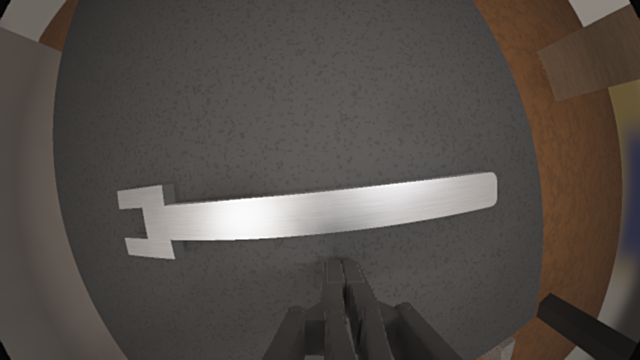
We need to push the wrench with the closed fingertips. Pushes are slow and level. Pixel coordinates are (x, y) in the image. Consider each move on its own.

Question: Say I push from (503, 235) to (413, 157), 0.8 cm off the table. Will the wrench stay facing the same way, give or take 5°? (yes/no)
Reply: no

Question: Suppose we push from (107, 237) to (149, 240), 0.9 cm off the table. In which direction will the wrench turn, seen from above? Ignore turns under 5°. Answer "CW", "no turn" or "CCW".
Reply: no turn

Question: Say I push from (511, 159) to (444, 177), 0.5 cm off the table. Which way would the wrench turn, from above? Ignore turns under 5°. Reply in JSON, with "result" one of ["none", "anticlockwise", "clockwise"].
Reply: {"result": "none"}
